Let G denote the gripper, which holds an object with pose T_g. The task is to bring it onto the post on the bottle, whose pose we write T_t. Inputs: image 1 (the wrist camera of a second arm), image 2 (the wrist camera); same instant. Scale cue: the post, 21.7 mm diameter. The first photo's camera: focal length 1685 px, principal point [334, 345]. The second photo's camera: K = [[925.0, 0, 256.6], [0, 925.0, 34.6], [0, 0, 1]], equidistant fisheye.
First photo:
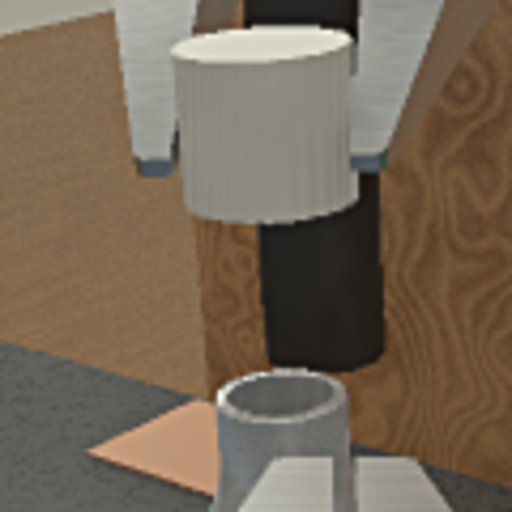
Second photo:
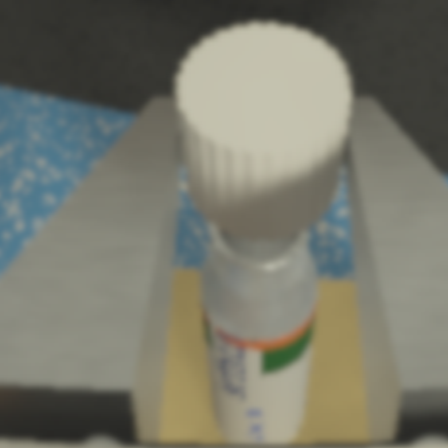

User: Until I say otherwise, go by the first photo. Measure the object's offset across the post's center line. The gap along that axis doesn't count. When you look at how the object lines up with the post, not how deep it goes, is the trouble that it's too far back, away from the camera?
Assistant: Yes
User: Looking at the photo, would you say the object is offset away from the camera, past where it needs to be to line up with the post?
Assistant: Yes
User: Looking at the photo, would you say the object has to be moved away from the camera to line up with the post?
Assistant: No
